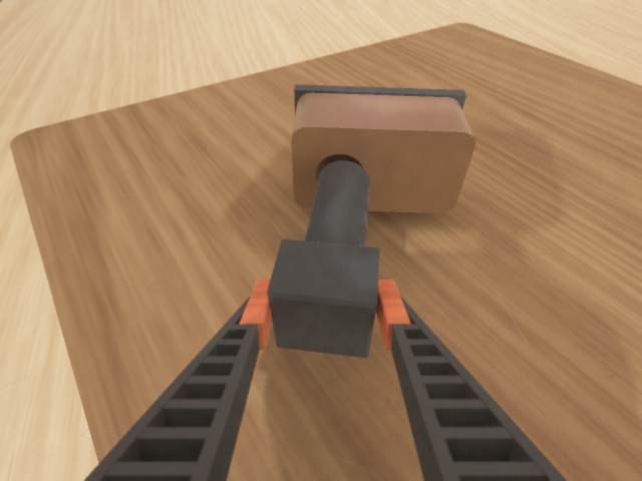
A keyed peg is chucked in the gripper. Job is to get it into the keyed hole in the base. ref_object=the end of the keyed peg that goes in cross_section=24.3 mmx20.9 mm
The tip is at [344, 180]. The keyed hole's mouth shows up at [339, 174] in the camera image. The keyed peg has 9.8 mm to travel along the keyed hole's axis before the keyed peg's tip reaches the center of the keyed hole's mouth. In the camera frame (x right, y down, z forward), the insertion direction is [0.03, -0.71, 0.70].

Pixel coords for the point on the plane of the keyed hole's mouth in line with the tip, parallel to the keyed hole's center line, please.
[344, 166]
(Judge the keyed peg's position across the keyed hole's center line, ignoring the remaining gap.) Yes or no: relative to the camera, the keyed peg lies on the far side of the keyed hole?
No
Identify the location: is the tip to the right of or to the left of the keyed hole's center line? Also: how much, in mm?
2.0 mm right
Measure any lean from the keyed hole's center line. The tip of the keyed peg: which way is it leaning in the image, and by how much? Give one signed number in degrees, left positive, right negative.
-6°
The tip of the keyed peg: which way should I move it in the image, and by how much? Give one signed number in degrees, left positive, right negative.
6°
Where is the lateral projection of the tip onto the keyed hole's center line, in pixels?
[339, 189]
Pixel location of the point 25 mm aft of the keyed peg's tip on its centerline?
[337, 222]
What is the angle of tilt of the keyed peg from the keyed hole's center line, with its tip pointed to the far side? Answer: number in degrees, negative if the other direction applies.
-1
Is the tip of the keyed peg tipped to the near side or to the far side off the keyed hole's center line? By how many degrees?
1° to the near side
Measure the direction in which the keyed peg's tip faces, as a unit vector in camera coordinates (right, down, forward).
[0.13, -0.72, 0.68]
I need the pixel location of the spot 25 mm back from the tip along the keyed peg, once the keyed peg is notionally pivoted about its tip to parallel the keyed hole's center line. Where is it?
[345, 222]
